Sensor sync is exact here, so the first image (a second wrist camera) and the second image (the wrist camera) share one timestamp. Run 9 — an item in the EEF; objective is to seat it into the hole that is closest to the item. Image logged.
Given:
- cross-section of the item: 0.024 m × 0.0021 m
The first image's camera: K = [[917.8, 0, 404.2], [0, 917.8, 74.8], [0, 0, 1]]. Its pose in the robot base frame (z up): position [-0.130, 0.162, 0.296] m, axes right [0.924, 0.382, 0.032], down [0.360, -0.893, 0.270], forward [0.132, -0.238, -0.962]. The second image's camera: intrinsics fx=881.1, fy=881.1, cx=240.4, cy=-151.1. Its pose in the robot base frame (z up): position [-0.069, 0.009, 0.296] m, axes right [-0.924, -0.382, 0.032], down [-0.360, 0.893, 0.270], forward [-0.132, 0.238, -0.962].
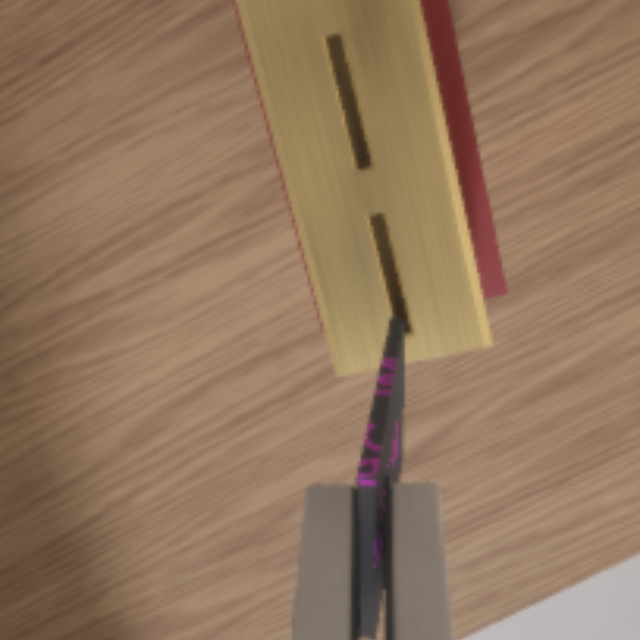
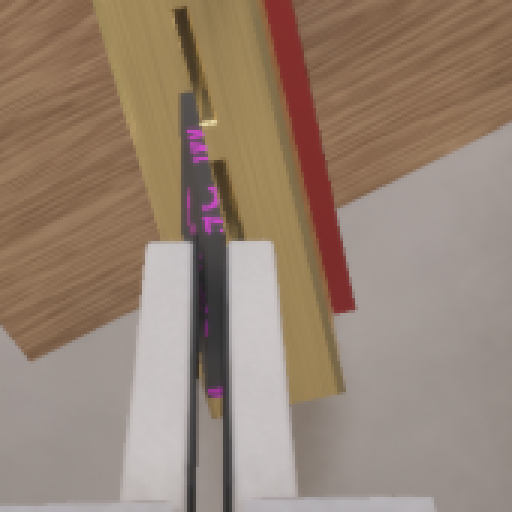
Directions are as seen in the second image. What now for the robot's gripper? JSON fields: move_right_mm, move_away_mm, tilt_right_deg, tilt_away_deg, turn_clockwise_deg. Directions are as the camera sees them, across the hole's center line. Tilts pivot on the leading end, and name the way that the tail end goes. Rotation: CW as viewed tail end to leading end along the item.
{"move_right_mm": 0.5, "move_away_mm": 1.6, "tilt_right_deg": -8, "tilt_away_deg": 2, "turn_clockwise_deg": -13}
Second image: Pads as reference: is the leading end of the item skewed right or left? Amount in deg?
Left, 8 degrees
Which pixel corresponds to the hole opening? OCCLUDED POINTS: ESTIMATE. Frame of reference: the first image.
(390, 276)
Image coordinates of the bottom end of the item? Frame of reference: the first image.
(397, 387)
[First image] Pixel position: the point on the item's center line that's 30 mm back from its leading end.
(369, 546)
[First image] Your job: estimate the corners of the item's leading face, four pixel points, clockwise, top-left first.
(390, 316), (405, 317), (403, 455), (389, 454)
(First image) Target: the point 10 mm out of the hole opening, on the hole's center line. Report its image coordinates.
(391, 304)
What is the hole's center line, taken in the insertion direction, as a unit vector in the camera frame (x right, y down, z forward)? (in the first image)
[-0.03, -0.27, 0.96]
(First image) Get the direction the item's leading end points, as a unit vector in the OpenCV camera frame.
[0.10, -0.29, 0.95]
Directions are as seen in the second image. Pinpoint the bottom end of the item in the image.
(186, 161)
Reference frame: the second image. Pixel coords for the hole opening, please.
(193, 67)
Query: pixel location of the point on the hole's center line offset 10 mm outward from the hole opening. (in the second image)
(192, 96)
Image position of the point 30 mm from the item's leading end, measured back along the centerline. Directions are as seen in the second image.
(212, 304)
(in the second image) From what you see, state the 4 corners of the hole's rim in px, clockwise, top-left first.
(171, 11), (185, 8), (214, 121), (200, 124)
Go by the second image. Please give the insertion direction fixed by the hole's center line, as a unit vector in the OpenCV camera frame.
[-0.03, -0.27, 0.96]
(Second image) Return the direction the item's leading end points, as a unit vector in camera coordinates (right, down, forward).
[-0.16, -0.24, 0.96]
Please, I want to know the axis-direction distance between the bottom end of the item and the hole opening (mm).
31 mm
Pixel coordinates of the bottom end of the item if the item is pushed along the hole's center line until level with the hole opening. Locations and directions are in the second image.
(191, 60)
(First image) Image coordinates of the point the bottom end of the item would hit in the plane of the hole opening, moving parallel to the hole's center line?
(392, 284)
